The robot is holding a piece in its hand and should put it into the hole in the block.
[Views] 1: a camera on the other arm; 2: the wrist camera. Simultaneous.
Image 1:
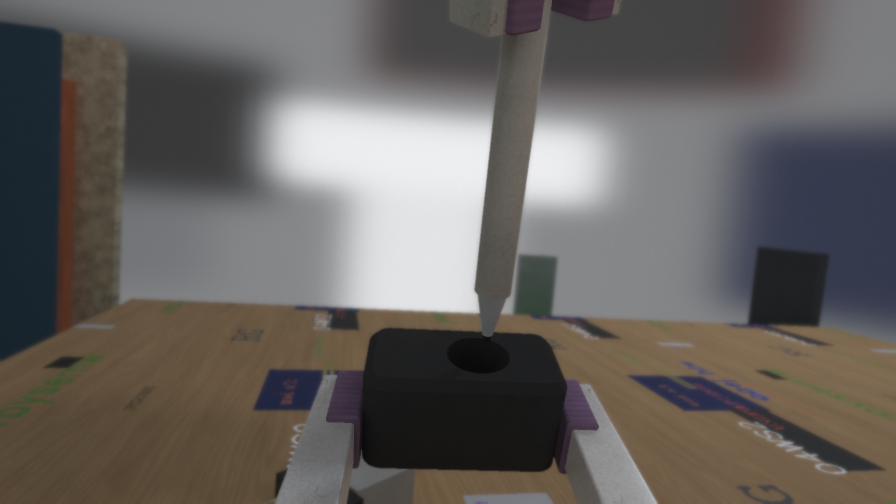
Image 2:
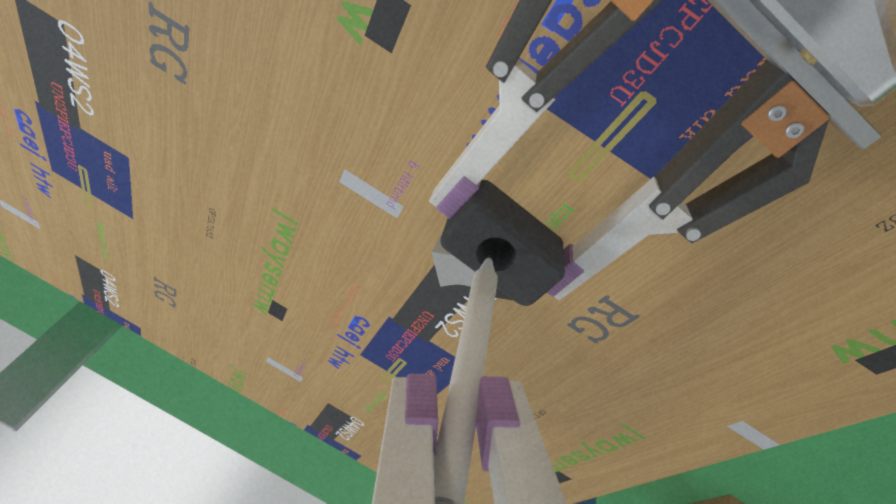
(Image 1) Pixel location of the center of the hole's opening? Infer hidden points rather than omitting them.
(478, 354)
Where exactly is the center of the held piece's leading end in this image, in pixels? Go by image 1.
(485, 347)
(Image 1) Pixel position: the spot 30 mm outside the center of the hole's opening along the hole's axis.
(491, 233)
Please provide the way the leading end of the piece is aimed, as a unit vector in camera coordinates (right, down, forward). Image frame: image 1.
[-0.08, 0.92, 0.38]
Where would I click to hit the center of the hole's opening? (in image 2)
(495, 254)
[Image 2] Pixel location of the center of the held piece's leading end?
(489, 255)
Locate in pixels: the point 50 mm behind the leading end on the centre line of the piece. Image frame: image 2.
(472, 347)
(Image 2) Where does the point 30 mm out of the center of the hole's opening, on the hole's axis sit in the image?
(488, 303)
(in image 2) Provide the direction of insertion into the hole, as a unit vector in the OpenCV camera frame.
[0.16, -0.52, 0.84]
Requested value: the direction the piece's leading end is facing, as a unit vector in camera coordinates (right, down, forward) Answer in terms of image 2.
[0.16, -0.51, 0.84]
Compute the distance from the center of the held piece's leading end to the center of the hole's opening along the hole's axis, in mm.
1.2 mm
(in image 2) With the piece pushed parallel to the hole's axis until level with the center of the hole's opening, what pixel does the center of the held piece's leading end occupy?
(489, 254)
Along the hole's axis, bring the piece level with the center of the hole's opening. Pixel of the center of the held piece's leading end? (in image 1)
(485, 351)
